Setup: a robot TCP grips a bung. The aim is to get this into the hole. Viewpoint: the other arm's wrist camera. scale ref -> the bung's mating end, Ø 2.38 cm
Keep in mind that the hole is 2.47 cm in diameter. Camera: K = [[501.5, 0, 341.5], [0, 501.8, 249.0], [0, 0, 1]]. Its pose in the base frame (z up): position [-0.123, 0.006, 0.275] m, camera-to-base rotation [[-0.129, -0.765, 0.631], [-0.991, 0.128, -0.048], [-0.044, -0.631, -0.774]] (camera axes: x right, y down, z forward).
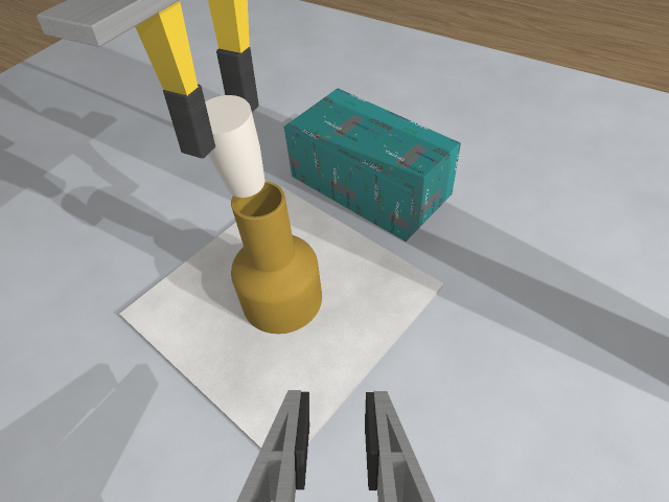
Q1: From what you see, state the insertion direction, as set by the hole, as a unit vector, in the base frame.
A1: [0.00, 0.00, -1.00]
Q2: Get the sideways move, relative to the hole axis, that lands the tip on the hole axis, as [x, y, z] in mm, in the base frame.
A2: [-0.9, -4.0, 0.0]
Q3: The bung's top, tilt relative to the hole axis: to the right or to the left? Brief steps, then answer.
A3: Tip at [245, 183]
30 mm back along its center line: [230, 137]
If it were straight, that would be at [233, 134]
The difference has a component of 3.7 px to the left
At about 2.24 px/mm, that's 3.7 / 2.24 = 1.7 mm
Its top leans asin(1.7 / 30) = 3° that way, so its tip points to the right
Final answer: Left
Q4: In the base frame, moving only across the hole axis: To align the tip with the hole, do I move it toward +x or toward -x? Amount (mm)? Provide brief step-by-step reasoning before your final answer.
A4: Move to the right ≈ 3.9 mm, along [0.15, -0.99, 0.00]
Move away from the viewer ≈ -1.5 mm, along [0.99, 0.15, 0.00]
x: 3.9 × 0.15 + -1.5 × 0.99 = -0.9 mm
Final answer: -x, 0.9 mm
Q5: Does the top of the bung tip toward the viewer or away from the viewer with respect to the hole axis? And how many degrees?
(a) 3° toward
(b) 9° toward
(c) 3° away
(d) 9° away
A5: a
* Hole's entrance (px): [257, 199]
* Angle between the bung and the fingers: 9°
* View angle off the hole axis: 46°
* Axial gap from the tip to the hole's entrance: 11.2 mm
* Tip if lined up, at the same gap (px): [254, 183]
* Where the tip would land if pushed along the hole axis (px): [250, 199]
